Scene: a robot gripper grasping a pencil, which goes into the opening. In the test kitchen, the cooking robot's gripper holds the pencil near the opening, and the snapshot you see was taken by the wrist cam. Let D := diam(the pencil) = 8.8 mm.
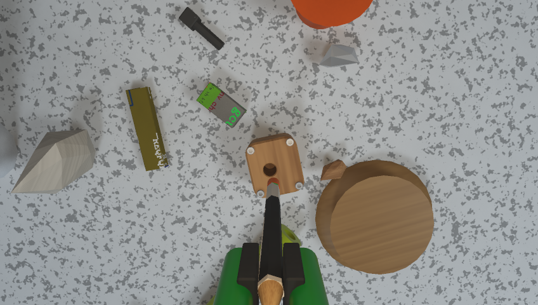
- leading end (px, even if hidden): (273, 183)
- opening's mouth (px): (269, 169)
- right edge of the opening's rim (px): (276, 169)
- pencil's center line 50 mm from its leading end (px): (272, 205)
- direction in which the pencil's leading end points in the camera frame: [0.01, -0.15, 0.99]

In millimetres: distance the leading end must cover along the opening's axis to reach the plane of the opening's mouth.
Hard to tell when looking along the axis: roughly 29 to 55 mm. A side view would settle it.
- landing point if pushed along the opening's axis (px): (273, 172)
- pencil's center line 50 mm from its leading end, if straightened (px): (274, 205)
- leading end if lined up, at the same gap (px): (269, 180)

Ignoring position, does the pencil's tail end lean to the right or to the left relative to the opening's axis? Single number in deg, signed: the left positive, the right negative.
1

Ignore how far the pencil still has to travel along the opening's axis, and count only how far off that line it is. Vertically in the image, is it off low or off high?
Low
